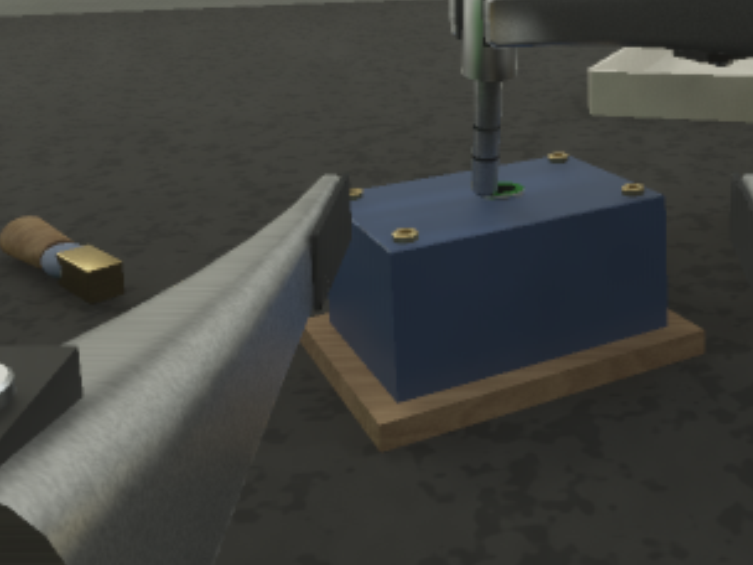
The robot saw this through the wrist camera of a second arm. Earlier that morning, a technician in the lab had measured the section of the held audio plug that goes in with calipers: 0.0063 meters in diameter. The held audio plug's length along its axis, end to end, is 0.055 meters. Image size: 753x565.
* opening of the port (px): (502, 188)
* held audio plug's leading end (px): (484, 191)
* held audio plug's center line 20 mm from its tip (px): (487, 113)
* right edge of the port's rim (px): (516, 188)
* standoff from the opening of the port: 1 mm
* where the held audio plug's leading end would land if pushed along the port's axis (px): (484, 194)
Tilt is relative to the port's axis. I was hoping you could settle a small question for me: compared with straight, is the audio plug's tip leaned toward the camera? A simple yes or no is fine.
No
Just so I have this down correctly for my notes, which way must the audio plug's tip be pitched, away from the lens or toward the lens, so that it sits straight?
Toward
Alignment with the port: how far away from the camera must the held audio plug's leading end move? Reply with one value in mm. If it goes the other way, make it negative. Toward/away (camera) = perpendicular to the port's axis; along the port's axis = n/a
4
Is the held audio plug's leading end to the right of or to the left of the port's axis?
left
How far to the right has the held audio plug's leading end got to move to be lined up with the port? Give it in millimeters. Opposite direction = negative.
4
